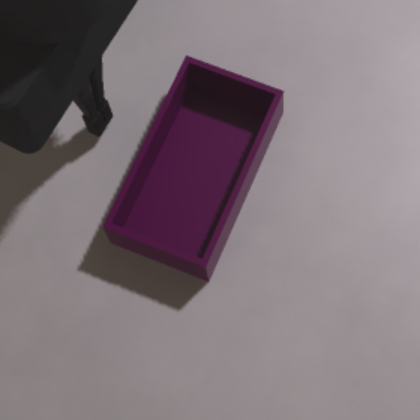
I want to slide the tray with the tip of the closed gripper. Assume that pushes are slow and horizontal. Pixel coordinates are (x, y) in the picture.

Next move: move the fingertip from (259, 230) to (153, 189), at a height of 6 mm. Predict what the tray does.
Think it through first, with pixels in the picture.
In the picture, it goes mostly left.
The center of mass is at (197, 169).
The push's line passes below the center of mass.
Pushing left, below the center of mass, turns it clockwise.
Answer: It slides, and turns clockwise by about 40° (seen from above).
